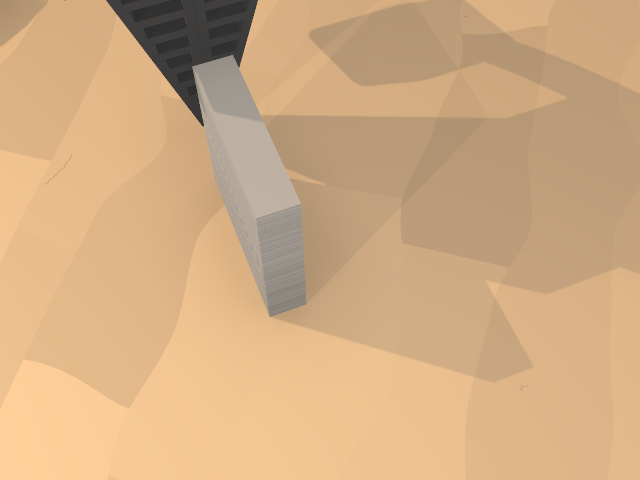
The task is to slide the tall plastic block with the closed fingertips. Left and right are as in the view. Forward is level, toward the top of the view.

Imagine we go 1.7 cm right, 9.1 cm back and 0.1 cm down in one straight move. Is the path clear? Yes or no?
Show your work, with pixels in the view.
Path of the gripper's tip: (208, 110) to (236, 301)
Height above the table: 1.0 cm to 0.9 cm
After 1.8 cm, a finger hits the tall plastic block at (202, 63).
Answer: No
